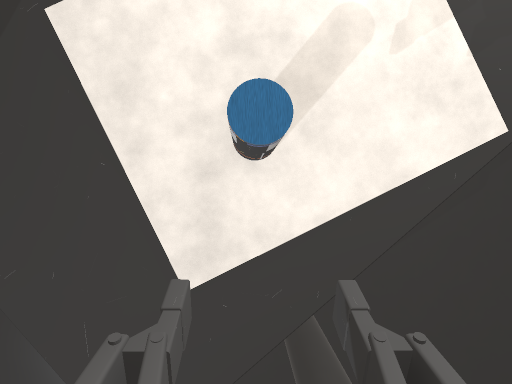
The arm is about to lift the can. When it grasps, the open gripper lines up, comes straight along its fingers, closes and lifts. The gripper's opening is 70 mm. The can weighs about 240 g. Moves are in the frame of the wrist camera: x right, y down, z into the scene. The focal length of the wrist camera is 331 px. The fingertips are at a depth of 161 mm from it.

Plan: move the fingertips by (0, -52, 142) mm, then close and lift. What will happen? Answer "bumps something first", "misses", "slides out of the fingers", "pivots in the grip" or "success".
misses

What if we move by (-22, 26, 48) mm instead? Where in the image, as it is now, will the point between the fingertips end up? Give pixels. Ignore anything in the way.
(227, 315)

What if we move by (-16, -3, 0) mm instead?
(229, 294)

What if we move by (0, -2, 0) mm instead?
(263, 296)
